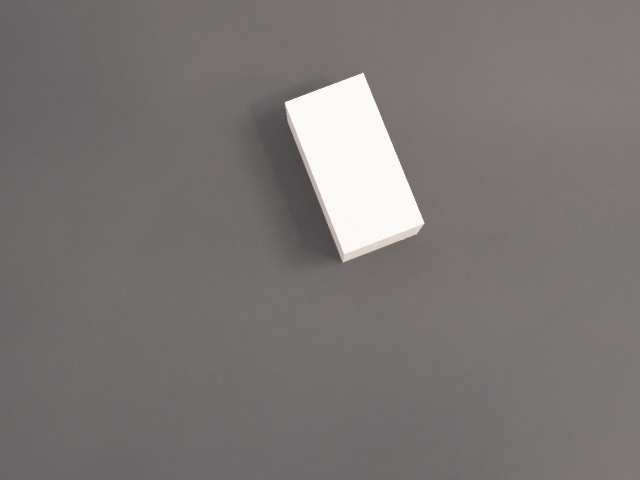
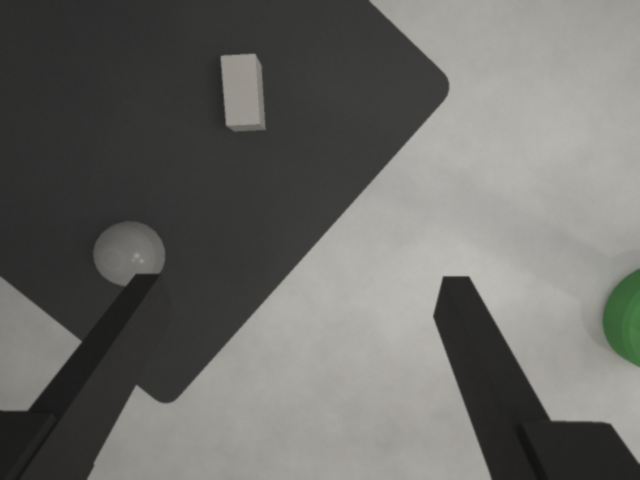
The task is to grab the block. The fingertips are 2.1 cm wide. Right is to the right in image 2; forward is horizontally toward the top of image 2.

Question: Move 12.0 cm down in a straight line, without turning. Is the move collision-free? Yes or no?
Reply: Yes
